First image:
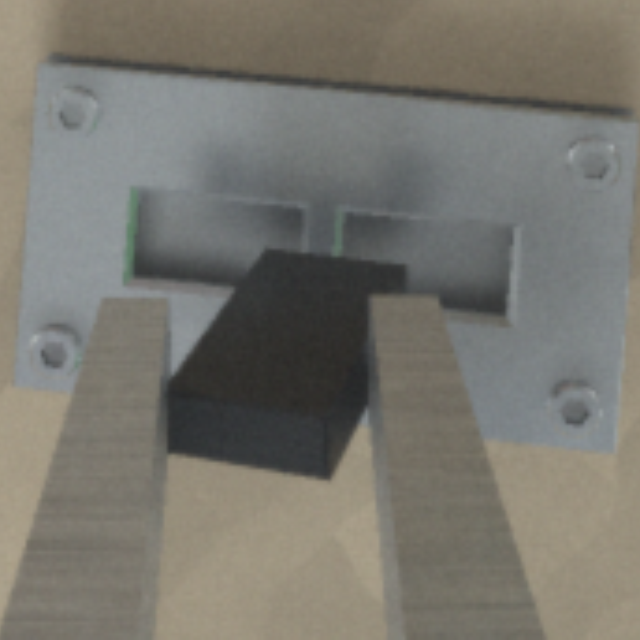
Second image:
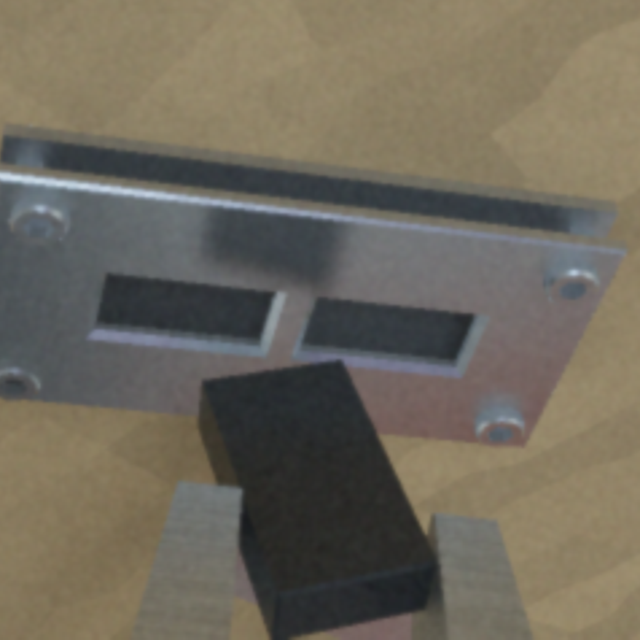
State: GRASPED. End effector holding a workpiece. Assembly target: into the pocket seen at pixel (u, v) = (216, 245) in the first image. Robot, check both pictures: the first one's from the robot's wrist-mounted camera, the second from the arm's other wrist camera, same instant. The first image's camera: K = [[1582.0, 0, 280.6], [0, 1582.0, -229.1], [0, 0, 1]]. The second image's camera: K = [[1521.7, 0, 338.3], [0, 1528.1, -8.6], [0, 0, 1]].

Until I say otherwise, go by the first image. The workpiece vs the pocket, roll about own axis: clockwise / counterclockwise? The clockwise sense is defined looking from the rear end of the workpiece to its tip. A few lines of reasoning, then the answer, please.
Across its tip, its midline runs from (271, 275) to (405, 292)
Matched to the pocket, that would run from (271, 269) to (405, 297)
So it's rolled about 5° counterclockwise
So: counterclockwise
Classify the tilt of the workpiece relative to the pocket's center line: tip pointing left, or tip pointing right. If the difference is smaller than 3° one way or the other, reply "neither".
right
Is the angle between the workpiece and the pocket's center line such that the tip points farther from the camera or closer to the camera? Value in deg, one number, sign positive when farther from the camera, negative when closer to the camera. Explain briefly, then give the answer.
If it were straight, the workpiece would be seen about 18° from end-on
It's seen about 33° from end-on
Its rear end leans 33 - 18 = 15° farther from the camera, so its tip points closer to the camera
So: -15
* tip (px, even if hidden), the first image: (337, 283)
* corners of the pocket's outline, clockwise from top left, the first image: (136, 193), (303, 210), (296, 297), (130, 280)
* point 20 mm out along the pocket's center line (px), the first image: (193, 298)
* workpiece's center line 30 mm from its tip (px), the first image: (247, 431)
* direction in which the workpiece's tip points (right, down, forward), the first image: [0.33, -0.18, 0.93]
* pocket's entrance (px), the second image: (389, 338)
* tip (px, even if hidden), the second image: (269, 390)
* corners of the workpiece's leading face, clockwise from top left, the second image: (203, 379), (337, 359), (331, 400), (200, 421)
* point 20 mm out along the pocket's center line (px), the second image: (402, 481)
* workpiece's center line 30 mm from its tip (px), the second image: (353, 597)
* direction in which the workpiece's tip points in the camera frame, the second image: [-0.32, -0.48, 0.82]
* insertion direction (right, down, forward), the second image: [-0.05, -0.64, 0.77]
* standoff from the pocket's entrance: 9.5 mm
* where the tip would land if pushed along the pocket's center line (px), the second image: (268, 324)
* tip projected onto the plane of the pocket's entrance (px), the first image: (341, 258)
